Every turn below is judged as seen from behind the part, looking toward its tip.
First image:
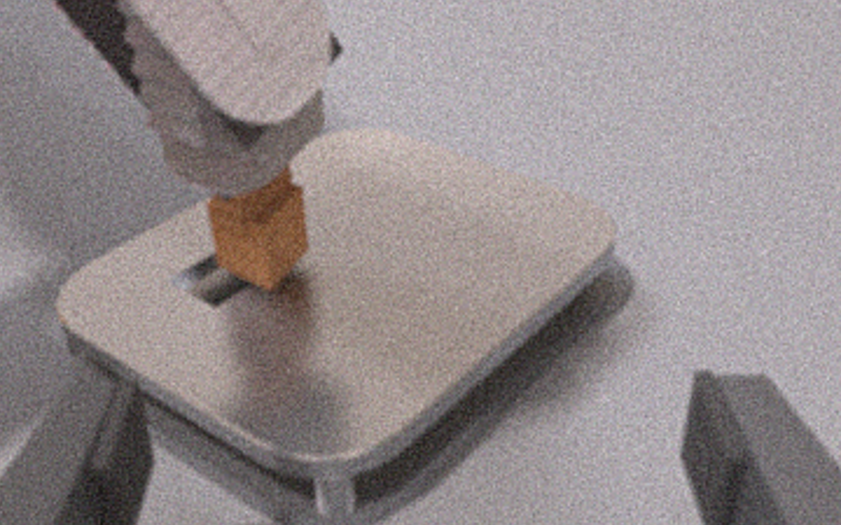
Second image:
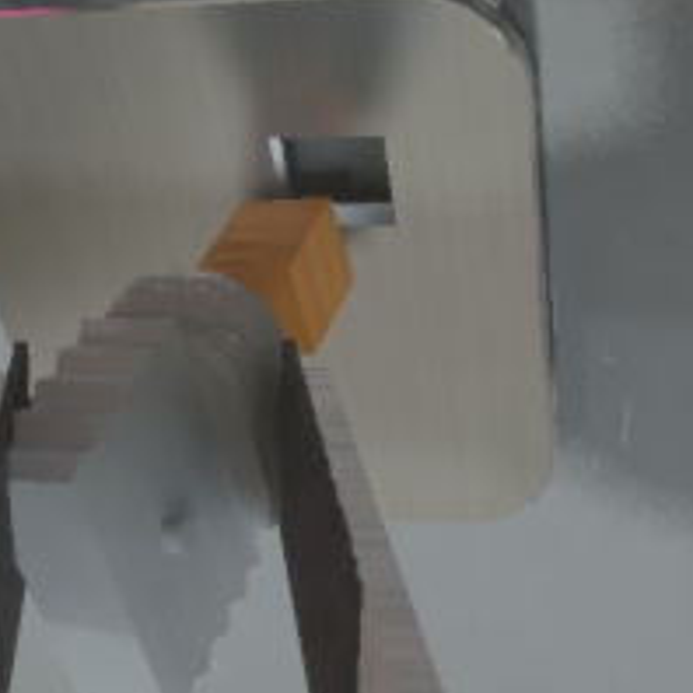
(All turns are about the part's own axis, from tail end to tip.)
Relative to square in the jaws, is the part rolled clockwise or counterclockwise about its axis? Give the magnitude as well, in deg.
counterclockwise, 19 deg

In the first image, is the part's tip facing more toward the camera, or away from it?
away

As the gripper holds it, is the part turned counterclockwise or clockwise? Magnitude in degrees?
counterclockwise, 19 deg
